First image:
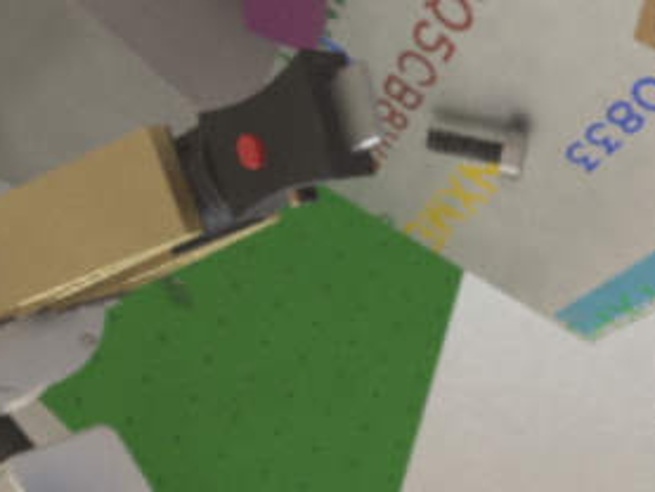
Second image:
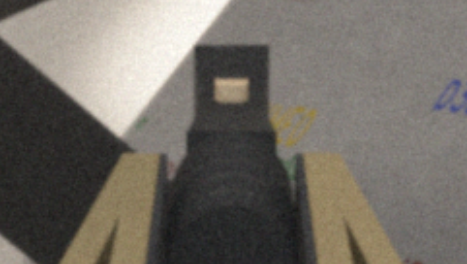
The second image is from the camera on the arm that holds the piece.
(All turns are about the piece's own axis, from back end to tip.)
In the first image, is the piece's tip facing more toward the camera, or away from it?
toward
